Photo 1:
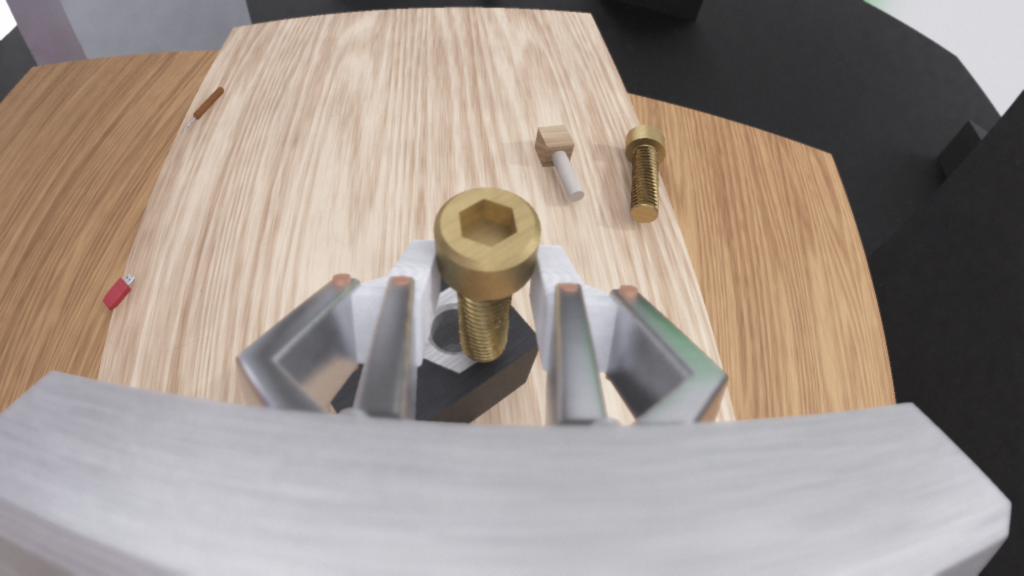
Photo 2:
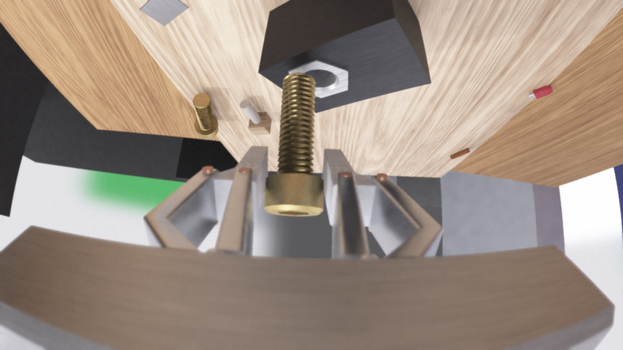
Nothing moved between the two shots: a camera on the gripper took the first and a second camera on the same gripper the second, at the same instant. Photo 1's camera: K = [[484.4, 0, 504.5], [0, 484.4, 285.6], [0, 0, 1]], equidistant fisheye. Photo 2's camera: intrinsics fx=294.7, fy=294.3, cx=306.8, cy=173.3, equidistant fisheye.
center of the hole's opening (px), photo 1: [454, 328]
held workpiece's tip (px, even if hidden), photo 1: [482, 341]
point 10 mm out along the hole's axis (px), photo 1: [454, 318]
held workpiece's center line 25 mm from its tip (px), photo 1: [483, 313]
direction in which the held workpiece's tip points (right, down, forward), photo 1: [-0.06, 0.53, 0.85]
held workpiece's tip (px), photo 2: [299, 80]
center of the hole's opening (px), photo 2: [319, 81]
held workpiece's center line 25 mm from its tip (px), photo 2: [297, 117]
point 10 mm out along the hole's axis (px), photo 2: [318, 94]
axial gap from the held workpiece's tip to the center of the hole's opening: 7.2 mm
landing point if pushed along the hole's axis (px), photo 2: [300, 71]
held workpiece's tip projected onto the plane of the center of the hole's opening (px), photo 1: [482, 348]
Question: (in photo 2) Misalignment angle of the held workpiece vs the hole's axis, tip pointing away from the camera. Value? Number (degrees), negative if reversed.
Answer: -2
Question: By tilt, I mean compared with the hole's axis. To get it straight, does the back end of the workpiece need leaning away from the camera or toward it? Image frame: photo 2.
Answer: Toward the camera
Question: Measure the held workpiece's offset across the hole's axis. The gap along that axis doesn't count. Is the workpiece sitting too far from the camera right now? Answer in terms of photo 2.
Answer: No
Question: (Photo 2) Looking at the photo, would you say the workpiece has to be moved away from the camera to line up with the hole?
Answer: Yes
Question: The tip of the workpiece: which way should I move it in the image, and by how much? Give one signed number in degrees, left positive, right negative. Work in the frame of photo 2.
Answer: -2°
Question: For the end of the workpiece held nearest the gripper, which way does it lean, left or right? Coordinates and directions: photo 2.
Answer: right
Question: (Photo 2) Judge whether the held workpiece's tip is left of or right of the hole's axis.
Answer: left
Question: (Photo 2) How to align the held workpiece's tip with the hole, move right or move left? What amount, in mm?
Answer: 12.5 mm right
